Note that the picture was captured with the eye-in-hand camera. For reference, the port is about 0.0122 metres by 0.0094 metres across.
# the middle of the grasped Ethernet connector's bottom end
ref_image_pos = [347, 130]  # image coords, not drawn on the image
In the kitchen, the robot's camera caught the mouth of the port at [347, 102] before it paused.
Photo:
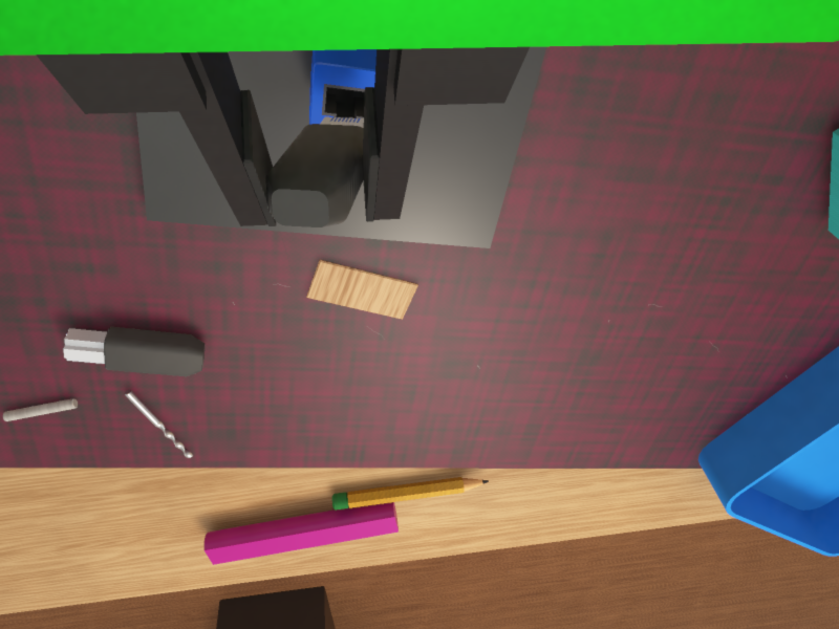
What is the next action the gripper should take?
Swing the grasped Ethernet connector's back end 11.5° right and 6.8° farther from the camera, pivoting on its tip. Twist it 8.5° clockwise, as seen from its back end. Move the grasped Ethernet connector 0.8 mm right and 3.3 mm closer to the camera. Then guide it straight in.

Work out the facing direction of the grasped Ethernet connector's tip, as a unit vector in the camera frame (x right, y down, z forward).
[0.08, -0.54, 0.84]

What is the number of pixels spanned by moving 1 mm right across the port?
3.6

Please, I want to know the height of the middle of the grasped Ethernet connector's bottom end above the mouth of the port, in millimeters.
10.9 mm

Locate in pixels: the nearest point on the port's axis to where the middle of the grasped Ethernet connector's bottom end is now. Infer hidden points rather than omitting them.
[349, 118]

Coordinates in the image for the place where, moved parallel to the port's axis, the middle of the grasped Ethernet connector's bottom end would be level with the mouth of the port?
[345, 114]

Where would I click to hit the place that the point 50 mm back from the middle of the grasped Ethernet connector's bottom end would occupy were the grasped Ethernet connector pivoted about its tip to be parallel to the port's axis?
[355, 227]
